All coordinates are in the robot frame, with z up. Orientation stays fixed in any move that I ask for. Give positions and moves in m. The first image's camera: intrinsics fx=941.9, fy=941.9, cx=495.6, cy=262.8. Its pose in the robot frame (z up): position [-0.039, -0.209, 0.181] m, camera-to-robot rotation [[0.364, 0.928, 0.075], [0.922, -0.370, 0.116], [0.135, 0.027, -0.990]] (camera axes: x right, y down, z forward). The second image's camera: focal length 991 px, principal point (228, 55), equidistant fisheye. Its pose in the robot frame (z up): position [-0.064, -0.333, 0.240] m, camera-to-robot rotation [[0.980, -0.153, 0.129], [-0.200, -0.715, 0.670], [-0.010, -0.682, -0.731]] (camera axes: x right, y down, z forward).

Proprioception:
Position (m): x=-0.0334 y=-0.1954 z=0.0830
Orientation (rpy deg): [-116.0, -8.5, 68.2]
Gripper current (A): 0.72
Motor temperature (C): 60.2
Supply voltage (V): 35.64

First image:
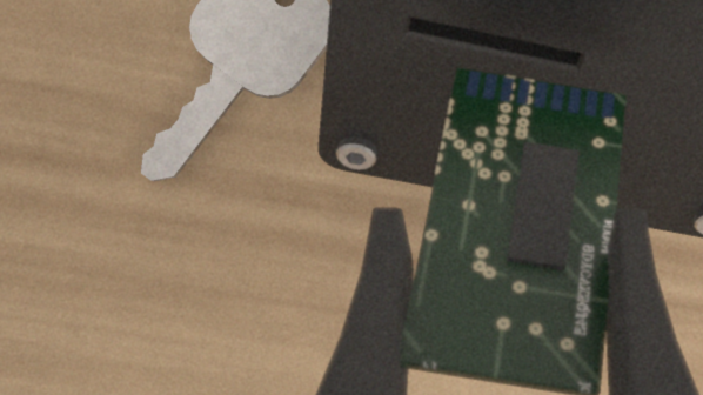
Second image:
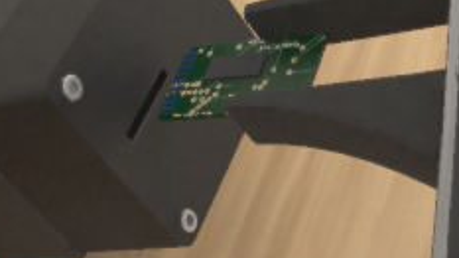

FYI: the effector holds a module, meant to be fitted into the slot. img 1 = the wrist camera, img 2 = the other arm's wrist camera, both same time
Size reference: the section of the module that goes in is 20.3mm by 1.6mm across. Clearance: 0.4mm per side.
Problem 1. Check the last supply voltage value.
35.64 V
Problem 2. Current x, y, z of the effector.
x=-0.0334 y=-0.1954 z=0.0830
